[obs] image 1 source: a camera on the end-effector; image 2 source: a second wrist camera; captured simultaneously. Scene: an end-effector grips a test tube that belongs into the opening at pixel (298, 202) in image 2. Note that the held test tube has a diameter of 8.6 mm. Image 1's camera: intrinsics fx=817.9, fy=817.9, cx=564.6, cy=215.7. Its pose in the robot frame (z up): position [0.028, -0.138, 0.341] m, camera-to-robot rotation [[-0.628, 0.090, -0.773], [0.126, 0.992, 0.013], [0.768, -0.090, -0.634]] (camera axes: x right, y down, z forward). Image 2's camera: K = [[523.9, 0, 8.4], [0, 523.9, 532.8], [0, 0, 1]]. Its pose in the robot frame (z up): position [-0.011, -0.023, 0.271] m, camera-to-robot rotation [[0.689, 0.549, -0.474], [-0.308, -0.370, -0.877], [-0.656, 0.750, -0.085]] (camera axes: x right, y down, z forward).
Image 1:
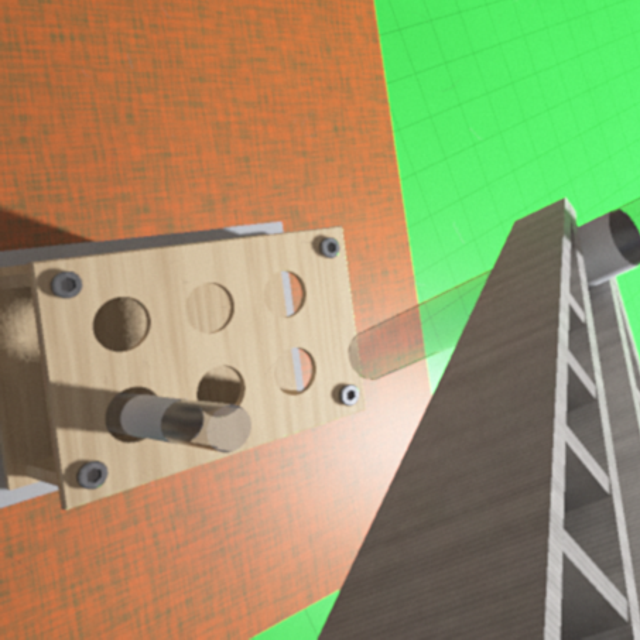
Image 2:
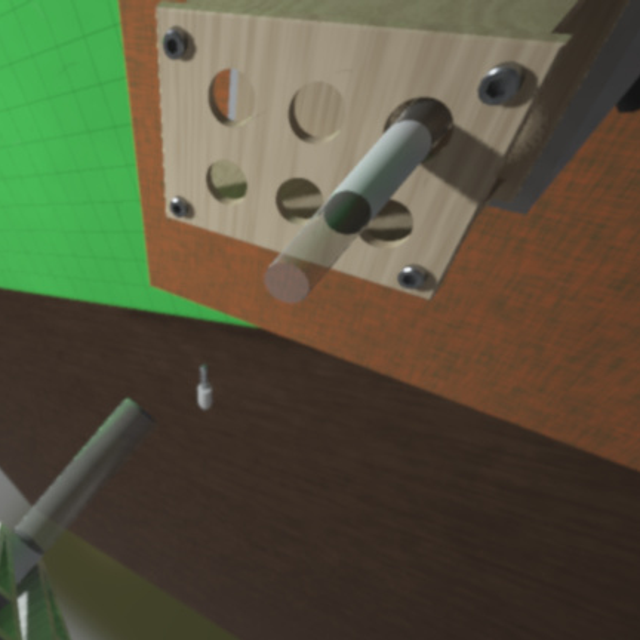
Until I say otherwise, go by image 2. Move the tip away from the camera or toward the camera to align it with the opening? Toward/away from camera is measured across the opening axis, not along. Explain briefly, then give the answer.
Image 2: tip at (142, 411), opening at (298, 202)
Image 1: tip at (366, 357), opening at (210, 308)
Let g be the gap along the axis, d the offset away from image 2's camera, and s the offset to the right in image 2
s ≈ 4.2 mm
In image 2 it looks 40.9 mm out along the axis: 0.71 g + 0.71 d - 0.01 s = 40.9
In image 1 it looks 9.4 mm across the axis (down is positive): -0.94 d - 0.33 s = 9.4
Solving: g = 69.1 mm, d = -11.5 mm
=> away
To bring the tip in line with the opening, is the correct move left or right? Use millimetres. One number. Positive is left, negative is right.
4.2
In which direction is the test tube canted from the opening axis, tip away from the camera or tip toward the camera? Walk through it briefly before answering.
If it were straight, the test tube would be seen about 66° from end-on
It's seen about 85° from end-on
Its back end leans 85 - 66 = 19° away from the camera, so its tip points toward the camera
=> toward
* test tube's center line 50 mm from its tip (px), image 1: (600, 249)
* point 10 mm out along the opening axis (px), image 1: (232, 307)
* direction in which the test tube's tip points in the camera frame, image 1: [-0.78, 0.39, 0.49]
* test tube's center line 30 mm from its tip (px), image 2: (47, 520)
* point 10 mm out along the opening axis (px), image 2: (273, 231)
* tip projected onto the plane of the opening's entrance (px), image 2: (345, 177)
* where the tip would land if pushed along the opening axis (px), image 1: (176, 351)
